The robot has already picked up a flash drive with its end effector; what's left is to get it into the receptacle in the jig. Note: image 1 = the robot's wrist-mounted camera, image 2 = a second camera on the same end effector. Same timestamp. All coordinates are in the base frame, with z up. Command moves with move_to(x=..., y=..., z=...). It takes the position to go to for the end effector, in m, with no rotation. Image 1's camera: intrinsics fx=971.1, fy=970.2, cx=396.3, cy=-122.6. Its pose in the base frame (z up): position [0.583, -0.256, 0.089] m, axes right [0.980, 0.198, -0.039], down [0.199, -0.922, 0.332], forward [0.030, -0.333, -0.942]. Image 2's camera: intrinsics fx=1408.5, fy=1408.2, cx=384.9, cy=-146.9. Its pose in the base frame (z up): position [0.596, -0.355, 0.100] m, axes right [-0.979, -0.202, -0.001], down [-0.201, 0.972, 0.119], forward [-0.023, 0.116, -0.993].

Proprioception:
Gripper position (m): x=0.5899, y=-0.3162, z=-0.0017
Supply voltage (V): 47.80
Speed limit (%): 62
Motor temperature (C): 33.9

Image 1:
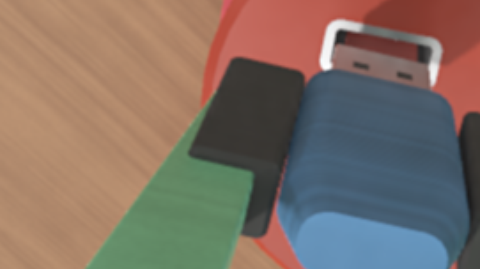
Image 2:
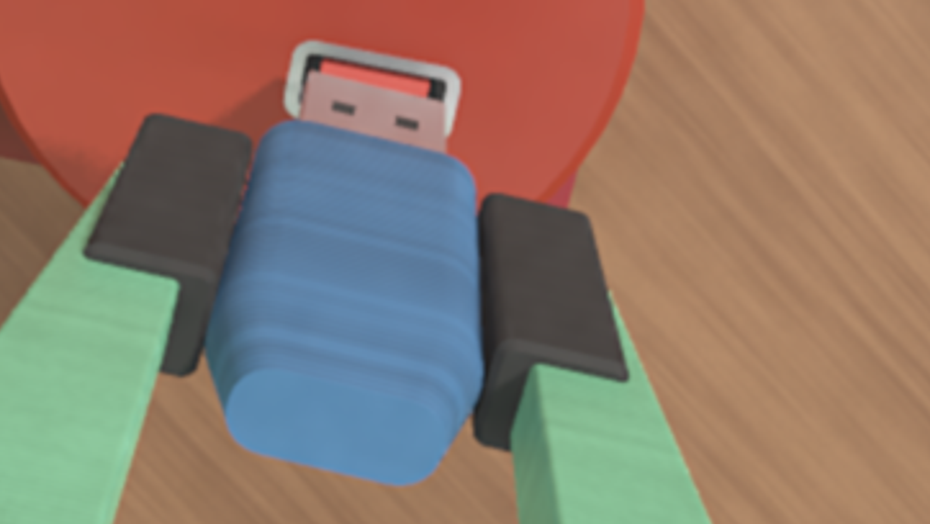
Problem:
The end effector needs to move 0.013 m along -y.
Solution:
move_to(x=0.5899, y=-0.3292, z=-0.0017)
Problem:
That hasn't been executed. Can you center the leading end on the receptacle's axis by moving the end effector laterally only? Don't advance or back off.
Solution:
move_to(x=0.5900, y=-0.3159, z=-0.0017)
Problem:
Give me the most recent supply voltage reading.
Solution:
47.80 V
